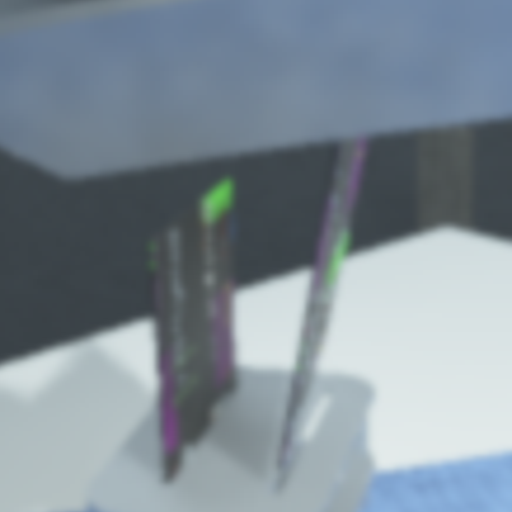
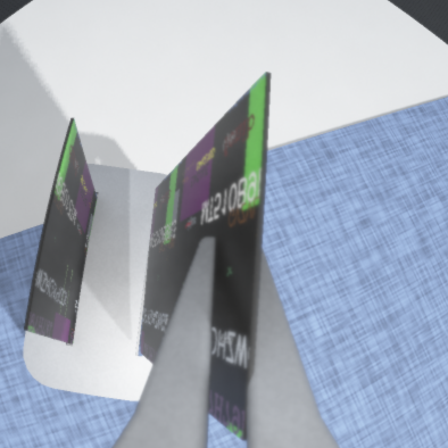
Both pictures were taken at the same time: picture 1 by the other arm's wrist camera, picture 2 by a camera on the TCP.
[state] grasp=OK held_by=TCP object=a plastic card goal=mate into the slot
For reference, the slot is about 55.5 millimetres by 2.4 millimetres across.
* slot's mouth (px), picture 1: (303, 436)
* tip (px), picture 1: (303, 400)
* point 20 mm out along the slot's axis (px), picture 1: (301, 353)
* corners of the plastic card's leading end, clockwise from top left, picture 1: (322, 342), (325, 342), (282, 468), (277, 467)
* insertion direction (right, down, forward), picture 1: [-0.01, 0.94, 0.34]
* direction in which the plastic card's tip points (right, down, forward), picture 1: [-0.20, 0.85, 0.49]
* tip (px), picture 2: (148, 269)
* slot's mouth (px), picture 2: (148, 275)
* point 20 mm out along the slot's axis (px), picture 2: (147, 261)
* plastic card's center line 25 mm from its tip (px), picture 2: (164, 266)
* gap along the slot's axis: 8.9 mm
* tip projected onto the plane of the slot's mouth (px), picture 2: (148, 275)
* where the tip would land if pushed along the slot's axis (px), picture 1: (304, 436)
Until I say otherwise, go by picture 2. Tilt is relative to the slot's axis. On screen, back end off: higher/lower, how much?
Lower, 10°
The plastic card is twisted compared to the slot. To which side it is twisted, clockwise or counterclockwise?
Counterclockwise
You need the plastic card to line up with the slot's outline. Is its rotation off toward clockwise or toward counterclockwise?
It's off toward counterclockwise.
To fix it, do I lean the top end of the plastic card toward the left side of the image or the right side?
Left side
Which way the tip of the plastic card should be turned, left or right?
It should be turned to the right.
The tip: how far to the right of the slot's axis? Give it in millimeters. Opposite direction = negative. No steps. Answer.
0.1
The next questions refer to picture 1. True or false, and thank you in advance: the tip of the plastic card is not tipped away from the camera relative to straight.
False
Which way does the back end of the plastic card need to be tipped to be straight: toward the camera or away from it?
The back end needs to be tipped away from the camera.
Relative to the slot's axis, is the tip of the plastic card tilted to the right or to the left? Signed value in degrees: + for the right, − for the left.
-10
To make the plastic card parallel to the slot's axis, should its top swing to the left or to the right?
left
